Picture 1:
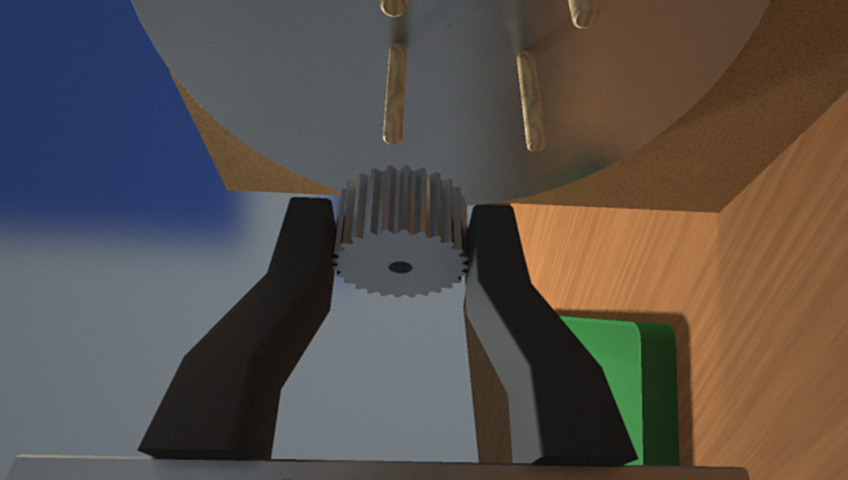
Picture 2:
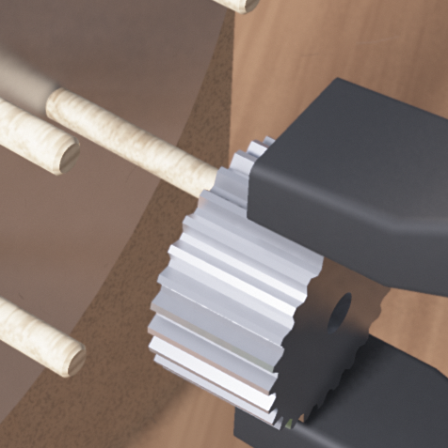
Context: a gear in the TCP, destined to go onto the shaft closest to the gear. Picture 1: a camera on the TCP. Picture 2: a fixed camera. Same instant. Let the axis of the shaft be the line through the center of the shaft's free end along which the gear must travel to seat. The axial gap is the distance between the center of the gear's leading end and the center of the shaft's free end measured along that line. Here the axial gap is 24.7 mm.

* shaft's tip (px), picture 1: (392, 139)
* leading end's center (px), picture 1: (402, 207)
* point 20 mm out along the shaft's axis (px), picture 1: (389, 195)
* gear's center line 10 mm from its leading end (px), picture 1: (401, 238)
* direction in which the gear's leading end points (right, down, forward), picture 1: [0.01, -0.84, 0.54]
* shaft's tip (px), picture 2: (69, 158)
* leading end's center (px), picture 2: (221, 253)
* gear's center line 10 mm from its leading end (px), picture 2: (284, 285)
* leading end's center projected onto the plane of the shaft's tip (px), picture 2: (76, 173)
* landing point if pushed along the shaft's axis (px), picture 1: (405, 137)
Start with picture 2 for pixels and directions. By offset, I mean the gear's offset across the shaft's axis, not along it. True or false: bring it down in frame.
False
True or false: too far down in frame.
True
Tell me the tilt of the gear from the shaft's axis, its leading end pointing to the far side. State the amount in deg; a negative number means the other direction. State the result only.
-2
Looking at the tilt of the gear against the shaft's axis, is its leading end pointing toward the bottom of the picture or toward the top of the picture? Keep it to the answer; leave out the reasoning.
down
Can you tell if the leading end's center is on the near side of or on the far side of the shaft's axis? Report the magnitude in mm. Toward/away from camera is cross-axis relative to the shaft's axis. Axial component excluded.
4 mm to the far side
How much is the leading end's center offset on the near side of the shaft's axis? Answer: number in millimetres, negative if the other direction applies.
-4
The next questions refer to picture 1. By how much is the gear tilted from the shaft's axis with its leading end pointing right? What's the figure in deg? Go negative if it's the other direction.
0
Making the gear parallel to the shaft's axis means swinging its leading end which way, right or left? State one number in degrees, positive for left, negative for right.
0
